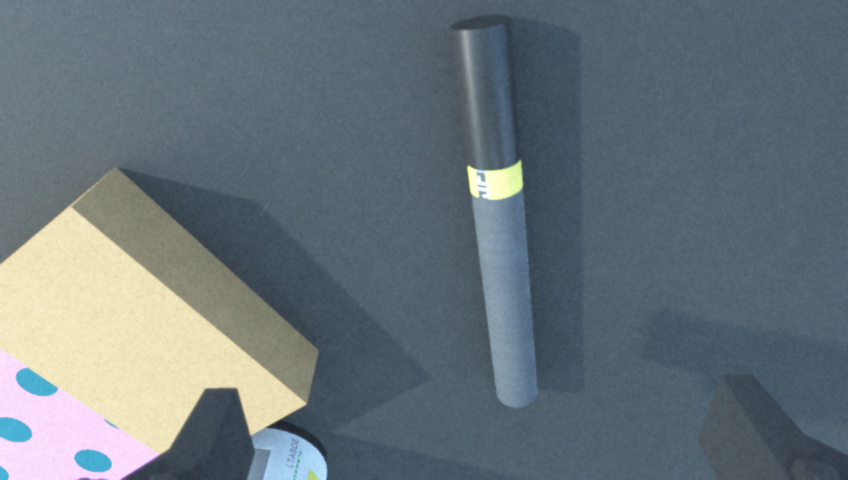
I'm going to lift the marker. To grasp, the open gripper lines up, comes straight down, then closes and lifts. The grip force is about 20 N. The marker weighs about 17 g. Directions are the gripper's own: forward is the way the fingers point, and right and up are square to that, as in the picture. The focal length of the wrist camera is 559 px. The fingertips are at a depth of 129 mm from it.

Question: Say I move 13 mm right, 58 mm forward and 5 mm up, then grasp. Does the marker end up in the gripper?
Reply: No.

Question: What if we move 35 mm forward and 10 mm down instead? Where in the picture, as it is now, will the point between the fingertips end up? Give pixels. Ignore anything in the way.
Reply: (465, 343)

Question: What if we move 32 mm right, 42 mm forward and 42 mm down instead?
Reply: (558, 400)

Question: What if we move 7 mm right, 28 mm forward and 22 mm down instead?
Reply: (490, 392)

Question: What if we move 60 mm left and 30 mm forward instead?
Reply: (249, 336)

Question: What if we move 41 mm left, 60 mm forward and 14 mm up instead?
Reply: (329, 233)
